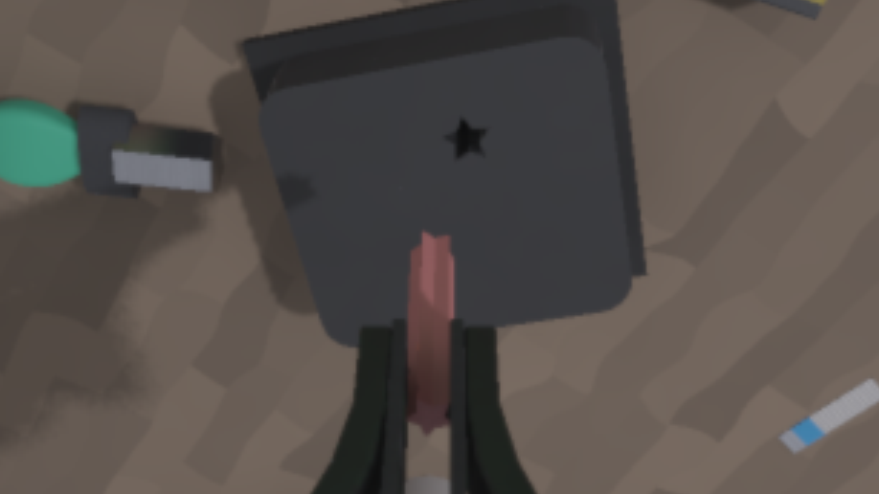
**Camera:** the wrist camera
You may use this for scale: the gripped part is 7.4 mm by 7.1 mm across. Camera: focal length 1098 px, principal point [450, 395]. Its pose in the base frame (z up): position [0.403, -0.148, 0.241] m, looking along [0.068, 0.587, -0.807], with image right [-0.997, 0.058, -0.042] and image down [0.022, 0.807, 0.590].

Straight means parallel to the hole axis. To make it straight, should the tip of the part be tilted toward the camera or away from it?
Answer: The tip should be tilted 5° away from the camera.
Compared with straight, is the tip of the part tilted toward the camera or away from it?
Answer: The tip is tilted 5° toward the camera.
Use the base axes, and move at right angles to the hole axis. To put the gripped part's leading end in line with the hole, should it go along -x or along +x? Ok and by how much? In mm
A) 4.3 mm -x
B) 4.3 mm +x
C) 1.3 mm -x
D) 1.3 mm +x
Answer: A
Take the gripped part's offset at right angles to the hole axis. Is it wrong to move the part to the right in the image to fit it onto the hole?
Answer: No
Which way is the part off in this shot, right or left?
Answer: It's off to the left.
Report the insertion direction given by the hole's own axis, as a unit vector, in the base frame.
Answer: [0.00, 0.00, -1.00]
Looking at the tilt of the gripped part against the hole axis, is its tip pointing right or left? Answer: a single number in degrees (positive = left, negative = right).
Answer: 3
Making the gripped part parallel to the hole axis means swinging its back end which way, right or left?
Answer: Left
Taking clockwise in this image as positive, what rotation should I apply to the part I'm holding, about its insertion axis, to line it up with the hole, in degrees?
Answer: +15°
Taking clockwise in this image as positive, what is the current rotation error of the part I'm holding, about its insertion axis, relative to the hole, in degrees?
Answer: -15°
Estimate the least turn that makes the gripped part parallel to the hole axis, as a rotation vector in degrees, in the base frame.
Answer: [5, 2, 0]
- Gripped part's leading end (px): [433, 248]
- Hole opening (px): [466, 140]
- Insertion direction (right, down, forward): [0.04, -0.59, 0.81]
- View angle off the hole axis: 23 deg
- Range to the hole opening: 23.5 cm
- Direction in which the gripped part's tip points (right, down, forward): [0.00, -0.66, 0.75]
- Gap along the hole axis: 46.7 mm
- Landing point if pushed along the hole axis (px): [445, 140]
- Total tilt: 6 deg
